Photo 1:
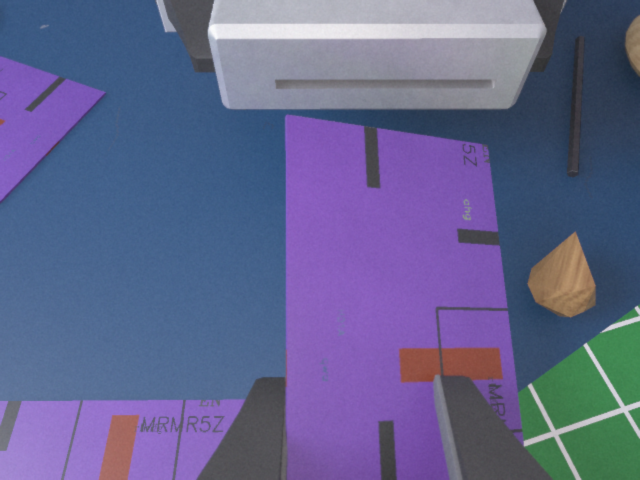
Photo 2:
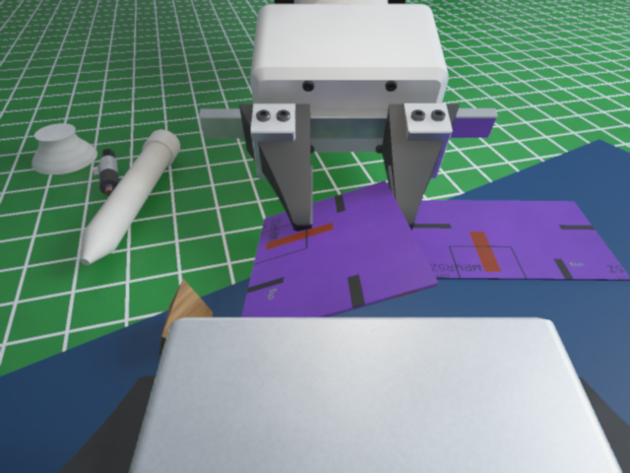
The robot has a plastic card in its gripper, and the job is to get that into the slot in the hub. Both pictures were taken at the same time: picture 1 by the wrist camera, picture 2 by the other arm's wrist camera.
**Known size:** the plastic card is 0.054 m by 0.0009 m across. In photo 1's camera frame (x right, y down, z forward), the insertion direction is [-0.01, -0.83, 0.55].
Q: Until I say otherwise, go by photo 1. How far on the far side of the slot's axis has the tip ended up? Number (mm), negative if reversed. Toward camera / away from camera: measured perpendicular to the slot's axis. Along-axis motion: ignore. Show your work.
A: Photo 1: tip at (393, 131), slot at (385, 84)
Photo 2: tip at (335, 313), slot at (342, 352)
Let g be the gap along the axis, d the offset away from photo 1's camera, and s the offset to the right in photo 1
s ≈ 0.5 mm
In photo 1 it looks 11.2 mm out along the axis: 0.63 g + 0.78 d = 11.2
In photo 2 it looks 9.5 mm out along the axis: 0.84 g - 0.52 d + 0.16 s = 9.5
Solving: g = 13.4 mm, d = 3.5 mm
Answer: 3.5
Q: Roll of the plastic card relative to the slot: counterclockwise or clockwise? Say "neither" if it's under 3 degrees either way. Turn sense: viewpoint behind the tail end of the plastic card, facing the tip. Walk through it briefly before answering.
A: Across its tip, its midline runs from (292, 115) to (481, 144)
Matched to the slot, that would run from (288, 132) to (498, 129)
So it's rolled about 18° clockwise
Answer: clockwise
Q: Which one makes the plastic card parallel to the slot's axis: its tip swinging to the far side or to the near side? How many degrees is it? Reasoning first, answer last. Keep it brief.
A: If it were straight, the plastic card would be seen about 44° from end-on
It's seen about 63° from end-on
Its tail end leans 63 - 44 = 19° to the far side, so its tip points to the near side
Answer: far side, 19 degrees
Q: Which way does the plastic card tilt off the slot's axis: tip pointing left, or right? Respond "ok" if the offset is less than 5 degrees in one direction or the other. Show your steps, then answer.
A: Tip at (393, 131)
50 mm back along its center line: (407, 340)
If it were straight, that would be at (419, 321)
The difference has a component of 14.7 px left
At about 5.06 px/mm, that's 14.7 / 5.06 = 2.9 mm
Its tail end leans asin(2.9 / 50) = 3° that way, so its tip points right
Answer: ok
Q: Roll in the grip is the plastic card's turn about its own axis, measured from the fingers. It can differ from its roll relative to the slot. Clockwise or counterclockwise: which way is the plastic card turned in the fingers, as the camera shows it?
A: clockwise
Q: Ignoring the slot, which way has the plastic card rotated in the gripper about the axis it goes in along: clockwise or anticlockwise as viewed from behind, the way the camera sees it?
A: clockwise
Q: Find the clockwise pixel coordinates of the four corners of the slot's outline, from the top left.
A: (274, 79), (497, 79), (493, 88), (275, 88)
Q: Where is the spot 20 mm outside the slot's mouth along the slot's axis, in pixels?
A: (392, 140)
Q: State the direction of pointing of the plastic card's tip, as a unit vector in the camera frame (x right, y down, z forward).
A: [-0.02, -0.97, 0.26]
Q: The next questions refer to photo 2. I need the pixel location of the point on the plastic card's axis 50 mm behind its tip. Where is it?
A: (327, 234)
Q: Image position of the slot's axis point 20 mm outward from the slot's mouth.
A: (339, 285)
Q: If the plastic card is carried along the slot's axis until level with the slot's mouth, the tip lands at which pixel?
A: (336, 360)
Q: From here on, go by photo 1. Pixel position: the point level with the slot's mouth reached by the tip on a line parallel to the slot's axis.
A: (388, 94)
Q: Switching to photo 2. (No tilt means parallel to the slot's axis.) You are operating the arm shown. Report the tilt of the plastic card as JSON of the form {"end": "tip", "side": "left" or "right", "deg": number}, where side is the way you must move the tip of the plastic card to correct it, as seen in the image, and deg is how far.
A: {"end": "tip", "side": "left", "deg": 2}
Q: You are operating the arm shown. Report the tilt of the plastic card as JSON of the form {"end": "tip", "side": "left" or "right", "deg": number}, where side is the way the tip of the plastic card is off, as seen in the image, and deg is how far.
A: {"end": "tip", "side": "right", "deg": 2}
